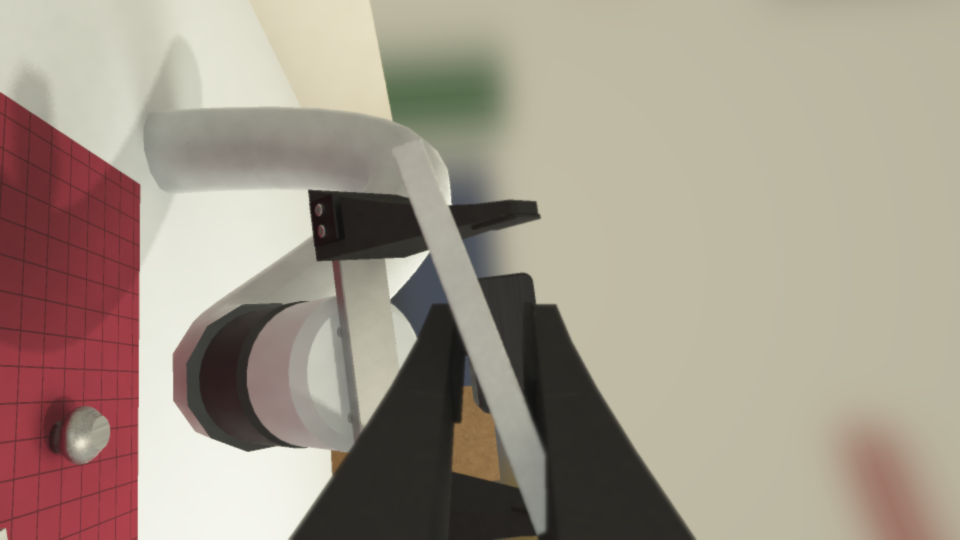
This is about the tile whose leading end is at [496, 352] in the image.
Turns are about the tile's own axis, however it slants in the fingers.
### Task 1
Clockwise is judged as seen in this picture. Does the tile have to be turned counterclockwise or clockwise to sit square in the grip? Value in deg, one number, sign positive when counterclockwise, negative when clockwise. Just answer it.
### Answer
-22
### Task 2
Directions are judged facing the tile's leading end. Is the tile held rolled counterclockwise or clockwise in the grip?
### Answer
Clockwise
